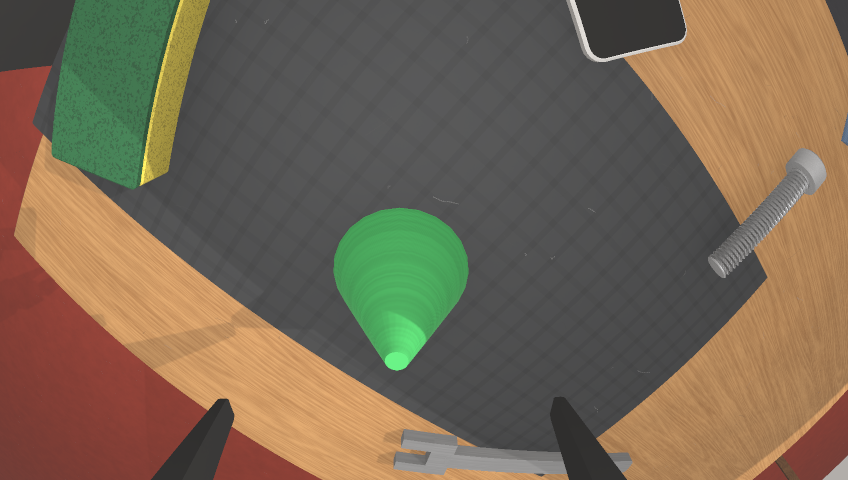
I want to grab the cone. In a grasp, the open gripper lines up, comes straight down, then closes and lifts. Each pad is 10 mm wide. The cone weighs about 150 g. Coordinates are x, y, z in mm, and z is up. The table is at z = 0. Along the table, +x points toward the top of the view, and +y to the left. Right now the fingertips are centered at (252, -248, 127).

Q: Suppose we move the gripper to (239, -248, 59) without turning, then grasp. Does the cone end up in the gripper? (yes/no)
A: yes

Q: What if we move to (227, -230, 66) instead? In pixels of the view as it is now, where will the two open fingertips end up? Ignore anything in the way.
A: (252, 355) and (472, 356)

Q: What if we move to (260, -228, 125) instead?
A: (178, 380) and (495, 388)

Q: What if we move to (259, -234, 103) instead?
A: (216, 348) and (501, 350)

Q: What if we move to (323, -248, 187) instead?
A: (10, 333) and (751, 332)

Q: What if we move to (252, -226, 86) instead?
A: (217, 337) and (471, 338)

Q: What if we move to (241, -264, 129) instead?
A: (281, 437) and (591, 426)

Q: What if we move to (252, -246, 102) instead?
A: (248, 362) and (530, 360)
